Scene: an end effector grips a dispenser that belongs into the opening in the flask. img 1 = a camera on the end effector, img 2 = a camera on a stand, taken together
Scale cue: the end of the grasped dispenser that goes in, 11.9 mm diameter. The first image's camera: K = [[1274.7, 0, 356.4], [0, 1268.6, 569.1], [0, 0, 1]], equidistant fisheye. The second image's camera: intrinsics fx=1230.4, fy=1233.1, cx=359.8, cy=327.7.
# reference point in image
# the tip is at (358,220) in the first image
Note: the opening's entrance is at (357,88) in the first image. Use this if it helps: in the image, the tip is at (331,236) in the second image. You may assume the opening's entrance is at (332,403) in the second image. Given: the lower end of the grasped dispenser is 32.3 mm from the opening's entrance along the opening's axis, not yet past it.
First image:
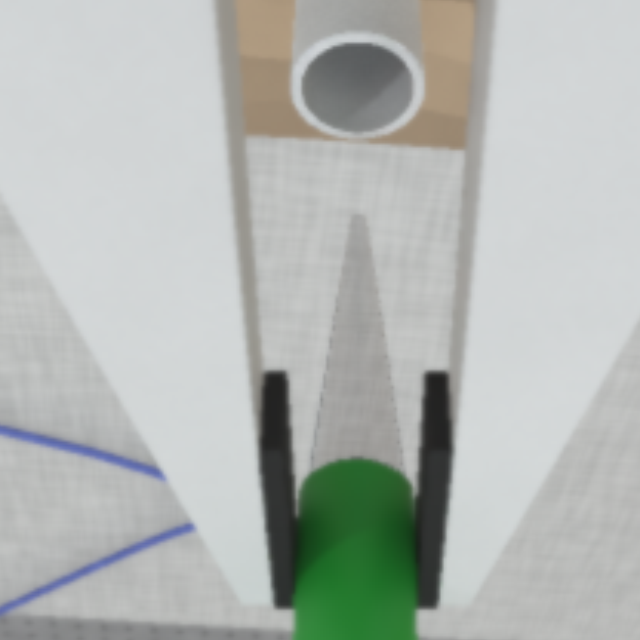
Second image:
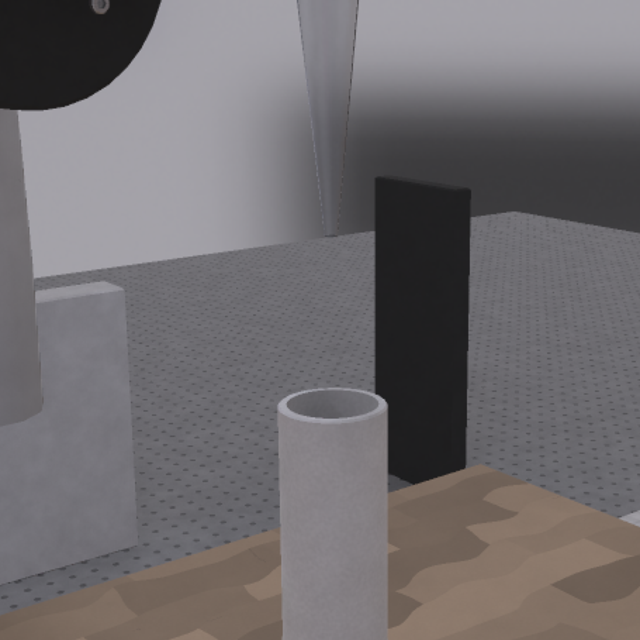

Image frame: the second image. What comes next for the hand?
It's lined up and straight, so slide it straight in.
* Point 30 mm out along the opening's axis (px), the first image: (357,210)
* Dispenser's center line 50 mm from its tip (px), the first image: (356,514)
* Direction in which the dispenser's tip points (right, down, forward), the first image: [0.01, -0.84, 0.55]
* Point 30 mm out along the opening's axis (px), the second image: (331,248)
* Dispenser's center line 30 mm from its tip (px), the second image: (328,70)
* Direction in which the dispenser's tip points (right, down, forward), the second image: [0.01, 0.97, 0.26]
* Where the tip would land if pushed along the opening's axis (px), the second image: (332,403)
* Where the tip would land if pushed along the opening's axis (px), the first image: (358,87)

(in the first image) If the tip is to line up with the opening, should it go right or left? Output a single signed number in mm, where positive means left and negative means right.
0.2
